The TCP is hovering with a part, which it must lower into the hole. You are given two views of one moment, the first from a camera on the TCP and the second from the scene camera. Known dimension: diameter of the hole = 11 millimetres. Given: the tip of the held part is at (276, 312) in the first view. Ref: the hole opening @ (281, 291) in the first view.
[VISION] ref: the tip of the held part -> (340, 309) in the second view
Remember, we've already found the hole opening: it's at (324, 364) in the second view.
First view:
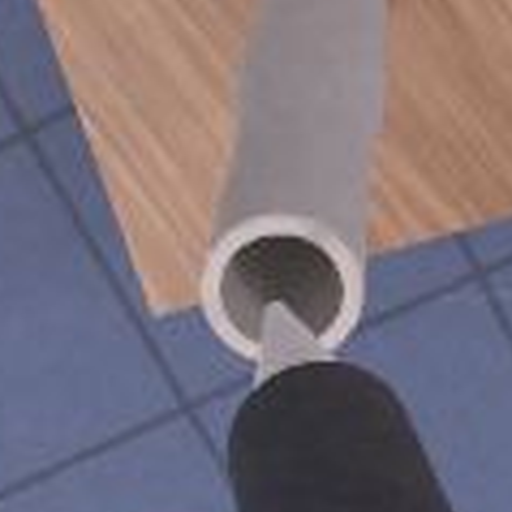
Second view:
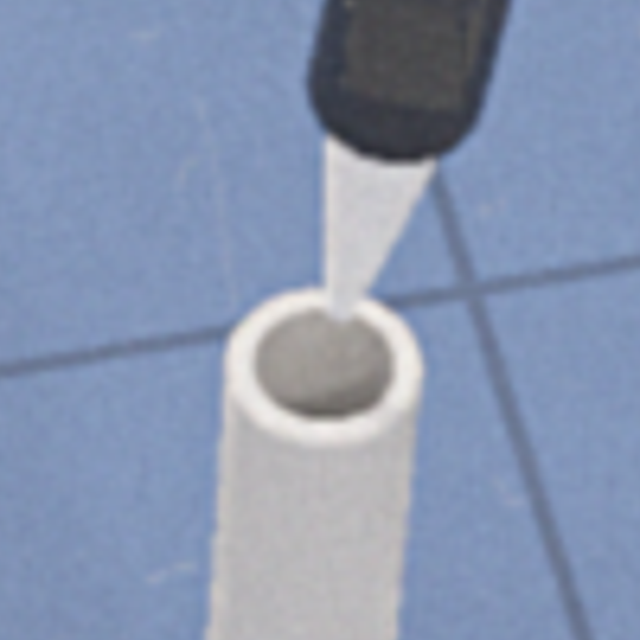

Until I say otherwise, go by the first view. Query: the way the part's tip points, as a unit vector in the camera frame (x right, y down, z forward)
[-0.15, -0.34, 0.93]
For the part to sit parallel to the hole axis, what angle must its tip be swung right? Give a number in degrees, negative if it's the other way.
8
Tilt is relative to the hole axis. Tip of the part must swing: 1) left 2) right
2
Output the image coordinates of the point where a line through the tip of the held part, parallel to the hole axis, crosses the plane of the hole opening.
(280, 282)
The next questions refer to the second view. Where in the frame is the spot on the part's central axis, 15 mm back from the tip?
(364, 212)
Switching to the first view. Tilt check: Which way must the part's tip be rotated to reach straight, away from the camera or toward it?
The tip must be rotated 7° toward the camera.
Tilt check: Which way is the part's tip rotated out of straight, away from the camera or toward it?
The tip is rotated 7° away from the camera.
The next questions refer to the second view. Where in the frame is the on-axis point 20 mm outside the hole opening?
(338, 197)
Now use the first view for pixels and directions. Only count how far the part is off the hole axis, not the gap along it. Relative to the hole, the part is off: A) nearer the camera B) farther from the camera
A
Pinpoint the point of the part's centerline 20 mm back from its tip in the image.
(300, 387)
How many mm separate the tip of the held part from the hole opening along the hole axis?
7 mm
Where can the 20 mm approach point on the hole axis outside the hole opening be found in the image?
(267, 385)
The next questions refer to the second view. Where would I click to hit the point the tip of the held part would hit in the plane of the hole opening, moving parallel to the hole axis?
(336, 366)
